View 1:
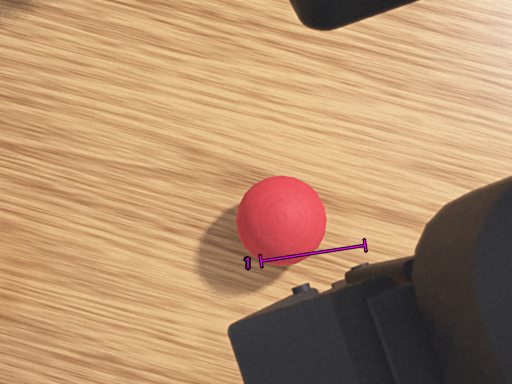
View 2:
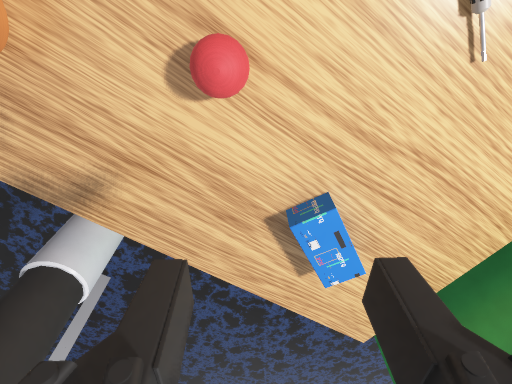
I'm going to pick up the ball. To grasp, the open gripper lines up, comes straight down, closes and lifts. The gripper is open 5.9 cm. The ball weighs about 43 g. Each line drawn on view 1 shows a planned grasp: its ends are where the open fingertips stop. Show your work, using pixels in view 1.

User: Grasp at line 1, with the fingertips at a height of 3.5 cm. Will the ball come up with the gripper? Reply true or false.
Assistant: Open fingertips: (261, 261) and (365, 245)
Way in: a finger hits the ball at (257, 243).
Answer: false
